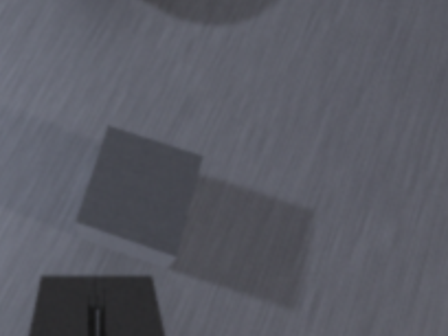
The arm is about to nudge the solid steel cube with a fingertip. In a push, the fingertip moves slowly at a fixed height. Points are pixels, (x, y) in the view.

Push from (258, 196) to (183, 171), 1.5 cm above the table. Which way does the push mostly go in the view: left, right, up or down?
left

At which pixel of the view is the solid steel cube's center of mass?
(138, 198)

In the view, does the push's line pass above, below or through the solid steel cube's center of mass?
Above it

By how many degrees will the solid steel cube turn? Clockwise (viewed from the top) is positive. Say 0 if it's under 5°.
-11
